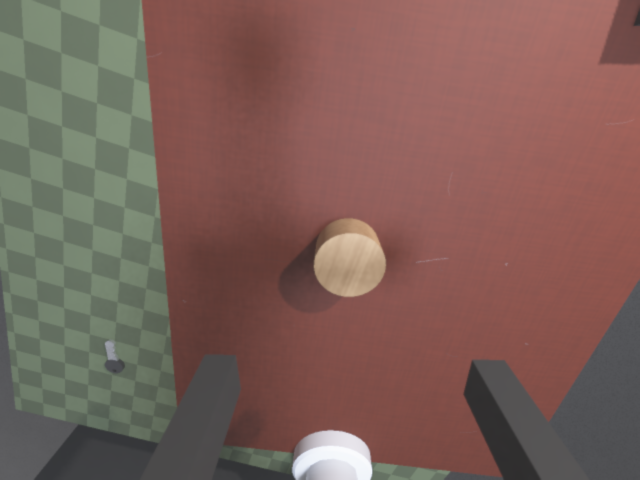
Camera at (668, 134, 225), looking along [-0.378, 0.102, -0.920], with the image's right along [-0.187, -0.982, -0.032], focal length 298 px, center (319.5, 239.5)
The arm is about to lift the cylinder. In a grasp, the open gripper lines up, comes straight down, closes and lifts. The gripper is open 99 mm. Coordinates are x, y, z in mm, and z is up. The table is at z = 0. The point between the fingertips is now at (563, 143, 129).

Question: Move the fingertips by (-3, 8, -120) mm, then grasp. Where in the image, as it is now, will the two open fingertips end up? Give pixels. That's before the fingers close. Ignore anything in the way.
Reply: (271, 258) and (393, 259)

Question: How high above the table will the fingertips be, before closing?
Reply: 8 mm

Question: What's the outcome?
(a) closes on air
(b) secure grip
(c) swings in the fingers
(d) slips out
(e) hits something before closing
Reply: b

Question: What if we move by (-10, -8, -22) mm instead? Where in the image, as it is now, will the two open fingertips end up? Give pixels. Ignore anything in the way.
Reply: (269, 350) and (464, 353)

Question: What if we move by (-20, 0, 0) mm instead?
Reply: (251, 403) and (467, 408)
